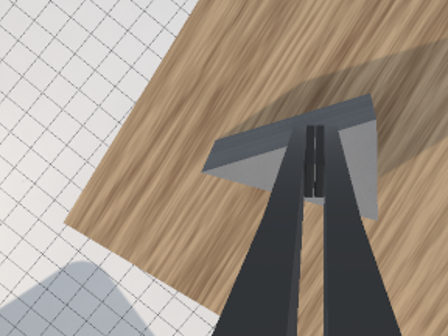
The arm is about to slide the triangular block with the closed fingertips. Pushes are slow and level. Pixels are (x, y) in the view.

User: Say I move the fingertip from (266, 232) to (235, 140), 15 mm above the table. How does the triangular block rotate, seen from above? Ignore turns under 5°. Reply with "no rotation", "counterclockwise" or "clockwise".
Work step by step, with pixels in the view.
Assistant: In the view, it goes mostly up.
The center of mass is at (318, 153).
The push's line passes left of the center of mass.
Pushing up, left of the center of mass, turns it clockwise.
Answer: clockwise
